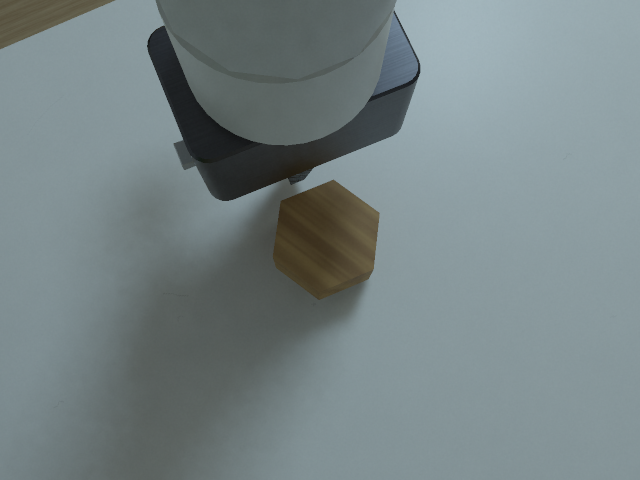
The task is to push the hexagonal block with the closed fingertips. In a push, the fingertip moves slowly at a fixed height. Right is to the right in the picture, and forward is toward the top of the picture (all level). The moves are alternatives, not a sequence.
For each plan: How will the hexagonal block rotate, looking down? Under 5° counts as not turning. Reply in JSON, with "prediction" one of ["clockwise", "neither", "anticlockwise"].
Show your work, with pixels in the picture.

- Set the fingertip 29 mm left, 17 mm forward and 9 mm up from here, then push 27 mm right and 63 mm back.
Center of mass: (326, 241)
Path: (244, 141) to (289, 249)
Looking along the push, its line passes 20 mm right of the center of mass.
Pushing on the right turns it counterclockwise.
Answer: {"prediction": "anticlockwise"}

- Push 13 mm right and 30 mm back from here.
Center of mass: (326, 241)
Path: (294, 174) to (315, 225)
Looking along the push, its line passes 1 mm right of the center of mass.
That leaves almost no lever to turn it.
Answer: {"prediction": "neither"}

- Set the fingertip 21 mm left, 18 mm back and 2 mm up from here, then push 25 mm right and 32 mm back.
Center of mass: (326, 241)
Path: (256, 204) to (300, 259)
Looking along the push, its line passes 17 mm right of the center of mass.
Pushing on the right turns it counterclockwise.
Answer: {"prediction": "anticlockwise"}

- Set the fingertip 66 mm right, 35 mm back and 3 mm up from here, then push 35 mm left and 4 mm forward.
Center of mass: (326, 241)
Path: (409, 232) to (347, 225)
Looking along the push, its line passes 13 mm right of the center of mass.
Pushing on the right turns it counterclockwise.
Answer: {"prediction": "anticlockwise"}

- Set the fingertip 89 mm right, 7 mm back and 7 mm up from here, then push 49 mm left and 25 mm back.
Center of mass: (326, 241)
Path: (448, 183) to (362, 225)
The line of the push goes through the center of mass.
That leaves almost no lever to turn it.
Answer: {"prediction": "neither"}
